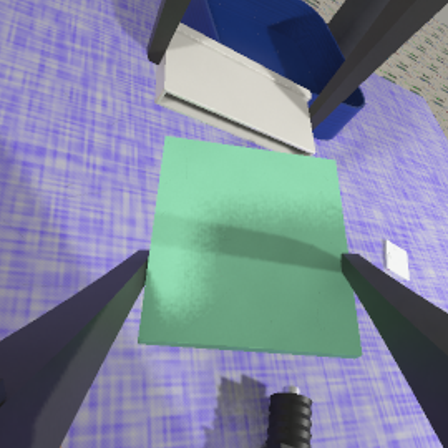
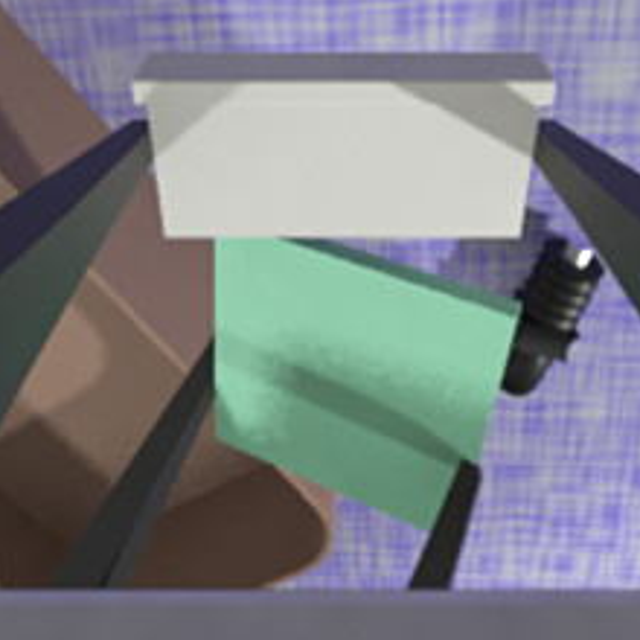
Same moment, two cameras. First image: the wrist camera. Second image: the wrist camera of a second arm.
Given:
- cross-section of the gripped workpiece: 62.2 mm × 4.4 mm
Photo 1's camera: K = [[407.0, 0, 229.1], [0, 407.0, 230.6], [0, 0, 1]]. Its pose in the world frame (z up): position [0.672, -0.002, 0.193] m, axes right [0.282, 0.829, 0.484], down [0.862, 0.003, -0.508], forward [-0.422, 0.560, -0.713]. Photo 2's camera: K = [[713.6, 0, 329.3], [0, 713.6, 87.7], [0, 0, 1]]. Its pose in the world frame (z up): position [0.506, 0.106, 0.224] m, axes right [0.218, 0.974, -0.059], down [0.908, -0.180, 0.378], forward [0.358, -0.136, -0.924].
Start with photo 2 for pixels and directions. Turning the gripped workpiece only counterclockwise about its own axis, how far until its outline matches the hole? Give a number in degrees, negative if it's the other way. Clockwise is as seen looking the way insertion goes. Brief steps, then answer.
Across its leading end, its midline runs from [221, 211] to [519, 309]
Matched to the hole, that would run from [201, 248] to [517, 266]
So it's rolled about 22° counterclockwise
Final answer: -22
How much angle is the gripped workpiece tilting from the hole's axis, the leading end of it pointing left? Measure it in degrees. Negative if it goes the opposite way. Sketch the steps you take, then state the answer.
Leading end at [360, 257]
50 mm back along its center line: [339, 425]
If it were straight, that would be at [355, 425]
The difference has a component of 16.1 px left
At about 4.37 px/mm, that's 16.1 / 4.37 = 3.7 mm
Its rear end leans asin(3.7 / 50) = 4° that way, so its leading end points right
Final answer: -4
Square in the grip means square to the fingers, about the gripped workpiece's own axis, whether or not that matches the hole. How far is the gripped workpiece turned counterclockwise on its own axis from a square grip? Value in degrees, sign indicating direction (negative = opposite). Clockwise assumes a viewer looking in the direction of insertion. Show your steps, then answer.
Across its leading end, its midline runs from [221, 211] to [519, 309]
Square in the fingers, that would run from [237, 196] to [510, 332]
So it's rolled about 11° clockwise
Final answer: -11
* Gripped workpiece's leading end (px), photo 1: [251, 151]
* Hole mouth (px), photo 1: [242, 130]
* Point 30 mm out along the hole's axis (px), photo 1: [247, 200]
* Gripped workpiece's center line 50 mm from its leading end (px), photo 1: [252, 280]
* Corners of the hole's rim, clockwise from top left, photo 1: [166, 92], [311, 154], [302, 161], [159, 103]
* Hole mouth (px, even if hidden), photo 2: [341, 224]
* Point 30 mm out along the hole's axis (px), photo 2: [340, 337]
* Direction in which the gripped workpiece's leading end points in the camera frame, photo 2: [0.07, -0.88, -0.47]
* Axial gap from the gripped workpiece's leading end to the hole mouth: 8.1 mm
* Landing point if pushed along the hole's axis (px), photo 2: [361, 224]
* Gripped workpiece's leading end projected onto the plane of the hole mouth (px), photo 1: [250, 134]
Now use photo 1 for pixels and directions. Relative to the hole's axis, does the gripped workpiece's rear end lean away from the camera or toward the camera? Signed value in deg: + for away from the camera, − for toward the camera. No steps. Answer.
-3
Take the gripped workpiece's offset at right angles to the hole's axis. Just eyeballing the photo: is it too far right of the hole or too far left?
It's too far right.
